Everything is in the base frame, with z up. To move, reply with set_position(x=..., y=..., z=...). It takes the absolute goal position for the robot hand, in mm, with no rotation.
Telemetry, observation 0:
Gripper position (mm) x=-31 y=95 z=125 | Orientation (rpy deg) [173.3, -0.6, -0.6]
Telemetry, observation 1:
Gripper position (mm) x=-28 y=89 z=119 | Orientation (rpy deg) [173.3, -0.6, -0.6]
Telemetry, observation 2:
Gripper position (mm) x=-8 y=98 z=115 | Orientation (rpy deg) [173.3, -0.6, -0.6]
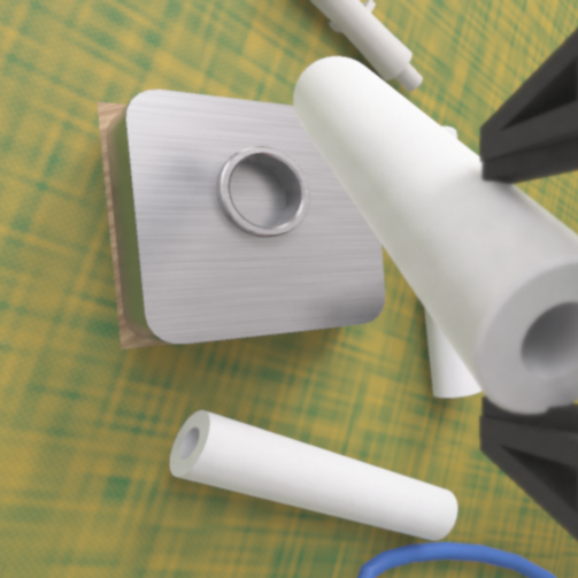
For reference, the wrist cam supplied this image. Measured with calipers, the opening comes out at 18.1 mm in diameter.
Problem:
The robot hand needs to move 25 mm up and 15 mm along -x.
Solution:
set_position(x=-23, y=98, z=140)
